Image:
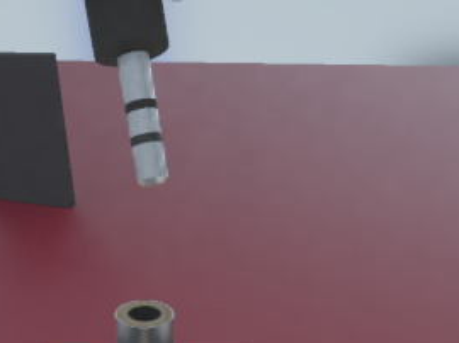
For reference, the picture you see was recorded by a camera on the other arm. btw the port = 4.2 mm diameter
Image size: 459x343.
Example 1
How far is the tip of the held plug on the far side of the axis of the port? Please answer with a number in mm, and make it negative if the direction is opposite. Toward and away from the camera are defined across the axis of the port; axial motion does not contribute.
0.4
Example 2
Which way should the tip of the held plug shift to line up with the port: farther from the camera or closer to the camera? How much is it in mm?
0.4 mm closer
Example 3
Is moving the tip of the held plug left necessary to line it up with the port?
Yes
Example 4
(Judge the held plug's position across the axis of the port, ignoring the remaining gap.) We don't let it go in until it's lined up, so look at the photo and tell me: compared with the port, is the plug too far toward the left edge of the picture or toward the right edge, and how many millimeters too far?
Toward the right edge, 1.0 mm
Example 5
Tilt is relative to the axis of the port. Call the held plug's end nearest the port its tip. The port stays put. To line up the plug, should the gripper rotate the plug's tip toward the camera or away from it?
Rotate the tip 26° away from the camera.
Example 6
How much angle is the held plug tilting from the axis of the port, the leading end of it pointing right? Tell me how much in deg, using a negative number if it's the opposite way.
10
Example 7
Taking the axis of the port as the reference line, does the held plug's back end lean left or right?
Left
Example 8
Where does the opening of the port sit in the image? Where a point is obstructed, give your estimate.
(144, 313)
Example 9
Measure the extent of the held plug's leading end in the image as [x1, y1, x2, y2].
[143, 182, 164, 187]
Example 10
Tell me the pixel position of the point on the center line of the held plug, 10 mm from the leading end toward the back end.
(138, 91)
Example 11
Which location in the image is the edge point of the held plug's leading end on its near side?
(152, 183)
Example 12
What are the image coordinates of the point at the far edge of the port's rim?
(144, 305)
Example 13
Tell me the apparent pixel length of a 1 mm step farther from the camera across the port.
3.8
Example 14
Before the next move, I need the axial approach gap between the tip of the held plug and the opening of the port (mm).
16.0
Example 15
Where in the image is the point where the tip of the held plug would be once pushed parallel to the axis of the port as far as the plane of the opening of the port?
(152, 312)
